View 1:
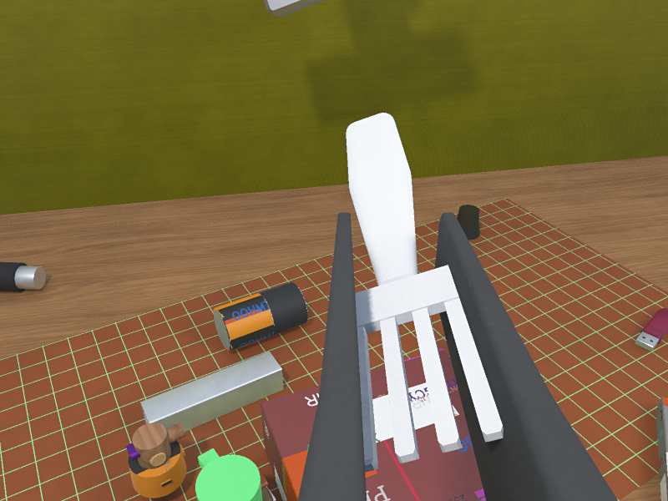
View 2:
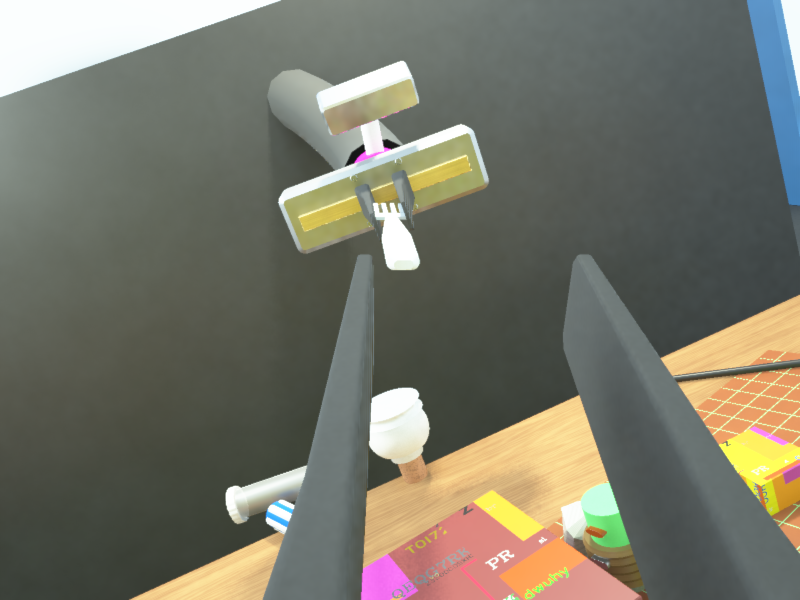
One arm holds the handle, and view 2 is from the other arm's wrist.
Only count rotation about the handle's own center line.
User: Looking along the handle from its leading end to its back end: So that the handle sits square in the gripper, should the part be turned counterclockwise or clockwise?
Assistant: counterclockwise

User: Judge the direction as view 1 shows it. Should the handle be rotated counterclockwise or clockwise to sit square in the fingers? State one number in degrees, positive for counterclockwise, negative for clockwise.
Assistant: -20

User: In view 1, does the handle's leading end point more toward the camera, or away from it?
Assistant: away
